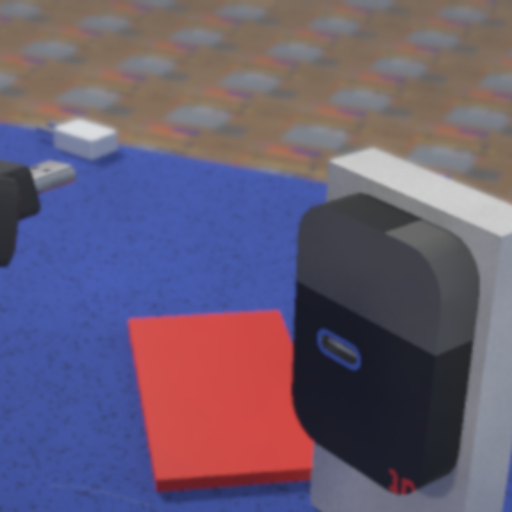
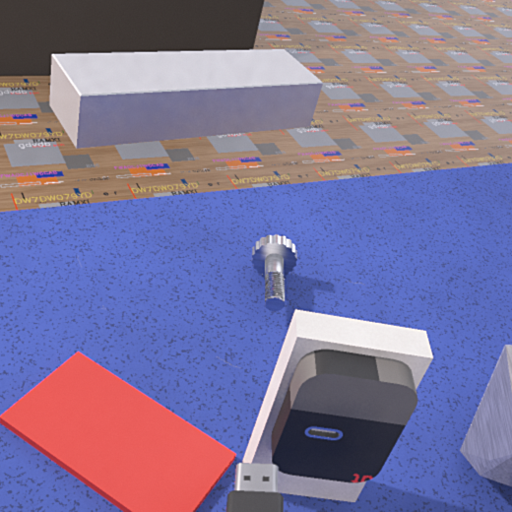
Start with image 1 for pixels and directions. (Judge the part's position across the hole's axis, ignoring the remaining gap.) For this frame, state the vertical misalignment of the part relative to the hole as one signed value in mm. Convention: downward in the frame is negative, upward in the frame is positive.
+38.5 mm

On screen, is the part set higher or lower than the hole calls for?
higher

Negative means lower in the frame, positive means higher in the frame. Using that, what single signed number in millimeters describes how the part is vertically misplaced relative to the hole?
+38.5 mm

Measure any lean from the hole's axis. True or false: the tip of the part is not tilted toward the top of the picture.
False

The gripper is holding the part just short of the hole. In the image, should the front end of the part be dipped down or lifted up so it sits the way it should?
down

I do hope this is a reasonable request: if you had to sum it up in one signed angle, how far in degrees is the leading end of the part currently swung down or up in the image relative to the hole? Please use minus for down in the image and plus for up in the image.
+4°

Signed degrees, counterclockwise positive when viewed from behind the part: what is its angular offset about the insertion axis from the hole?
+12

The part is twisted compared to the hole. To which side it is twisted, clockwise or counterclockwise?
Counterclockwise

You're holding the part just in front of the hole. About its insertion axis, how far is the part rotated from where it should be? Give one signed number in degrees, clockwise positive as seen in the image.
-12°

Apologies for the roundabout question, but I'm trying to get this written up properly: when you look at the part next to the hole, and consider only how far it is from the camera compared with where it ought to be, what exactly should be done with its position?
Move it closer to the camera

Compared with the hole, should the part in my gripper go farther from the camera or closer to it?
It should go closer to the camera.

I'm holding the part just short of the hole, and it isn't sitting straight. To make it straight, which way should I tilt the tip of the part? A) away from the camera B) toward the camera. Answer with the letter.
A

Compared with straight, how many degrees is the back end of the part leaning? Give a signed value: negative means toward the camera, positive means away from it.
+4°
